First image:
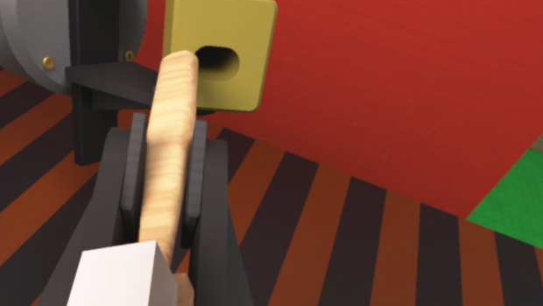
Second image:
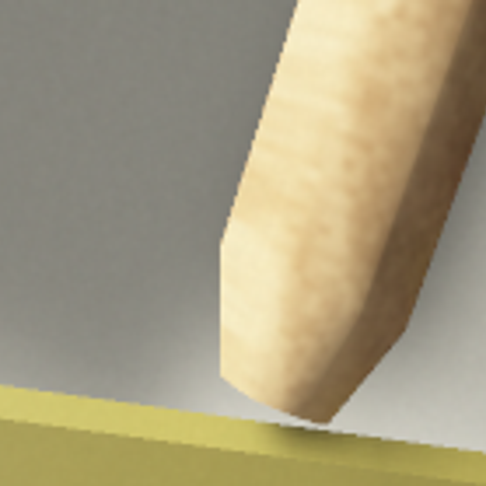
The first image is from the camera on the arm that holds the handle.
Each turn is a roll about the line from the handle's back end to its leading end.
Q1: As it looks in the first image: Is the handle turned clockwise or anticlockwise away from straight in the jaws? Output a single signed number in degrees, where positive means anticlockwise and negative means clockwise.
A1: +21
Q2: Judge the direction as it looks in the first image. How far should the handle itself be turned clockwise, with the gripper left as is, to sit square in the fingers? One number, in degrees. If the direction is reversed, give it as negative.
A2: +21
